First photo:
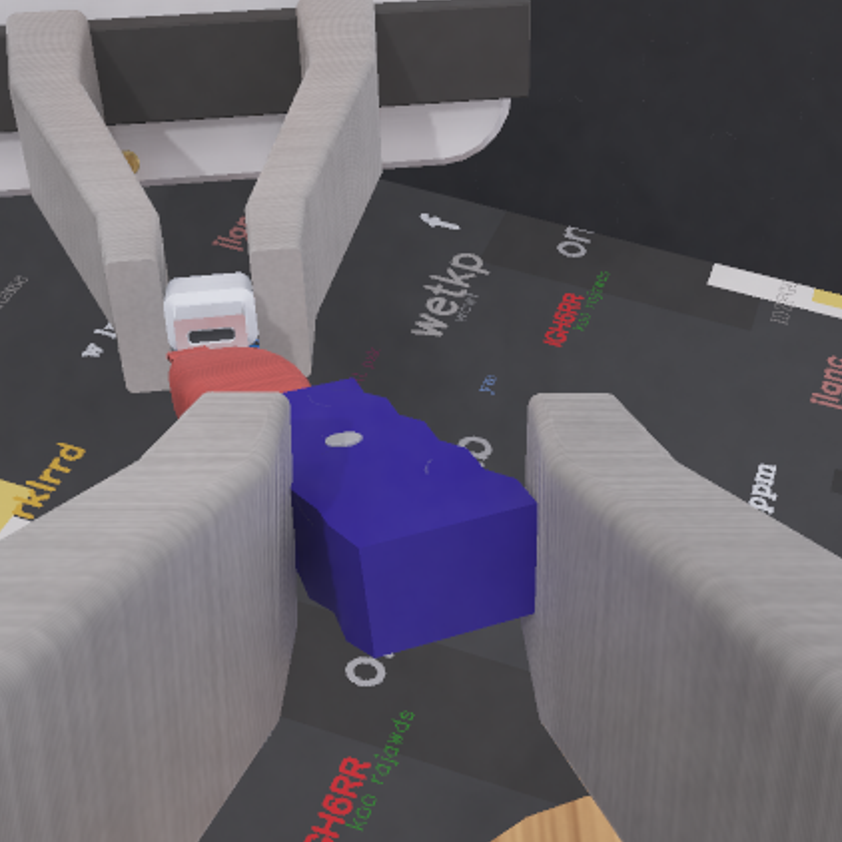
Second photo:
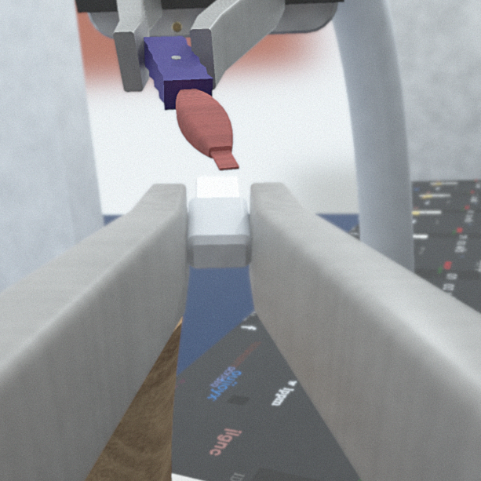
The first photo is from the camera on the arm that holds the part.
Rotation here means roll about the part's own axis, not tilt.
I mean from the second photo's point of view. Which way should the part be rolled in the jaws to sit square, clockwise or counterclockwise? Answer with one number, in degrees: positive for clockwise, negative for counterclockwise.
-7.4

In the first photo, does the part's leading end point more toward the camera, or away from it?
away

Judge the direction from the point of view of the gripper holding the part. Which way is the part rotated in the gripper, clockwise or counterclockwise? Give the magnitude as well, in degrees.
counterclockwise, 7.4 degrees

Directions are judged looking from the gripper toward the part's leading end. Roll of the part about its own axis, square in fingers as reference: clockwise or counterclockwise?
counterclockwise
